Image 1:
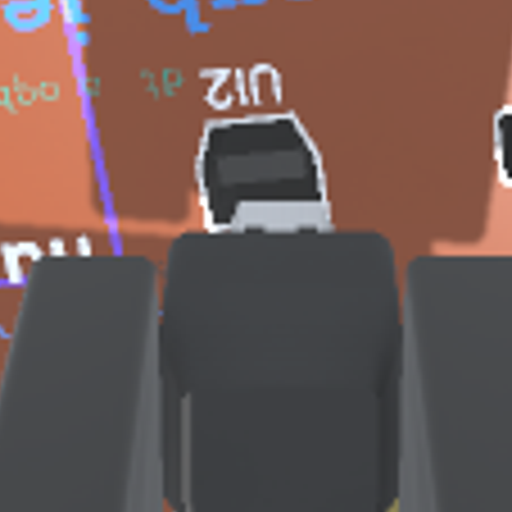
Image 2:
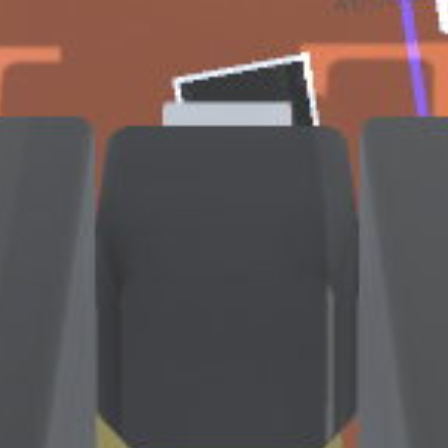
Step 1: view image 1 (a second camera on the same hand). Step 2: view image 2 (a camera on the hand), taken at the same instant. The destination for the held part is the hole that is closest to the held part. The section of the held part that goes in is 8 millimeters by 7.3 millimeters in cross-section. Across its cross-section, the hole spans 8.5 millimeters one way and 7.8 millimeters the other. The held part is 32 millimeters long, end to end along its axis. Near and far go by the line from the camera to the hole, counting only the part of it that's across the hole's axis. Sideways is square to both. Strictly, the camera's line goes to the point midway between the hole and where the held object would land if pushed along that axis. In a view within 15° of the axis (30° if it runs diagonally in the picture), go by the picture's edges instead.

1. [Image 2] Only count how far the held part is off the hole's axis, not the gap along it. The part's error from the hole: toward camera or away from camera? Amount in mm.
Toward camera, 2 mm.
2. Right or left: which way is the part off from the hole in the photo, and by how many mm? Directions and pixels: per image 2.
Left, 2 mm
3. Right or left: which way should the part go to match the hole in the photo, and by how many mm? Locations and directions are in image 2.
Right, 2 mm
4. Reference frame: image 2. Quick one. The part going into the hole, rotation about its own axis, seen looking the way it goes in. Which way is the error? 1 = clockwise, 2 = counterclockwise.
1
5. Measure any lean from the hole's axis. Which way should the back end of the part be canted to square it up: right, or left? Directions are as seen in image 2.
It should be canted right.
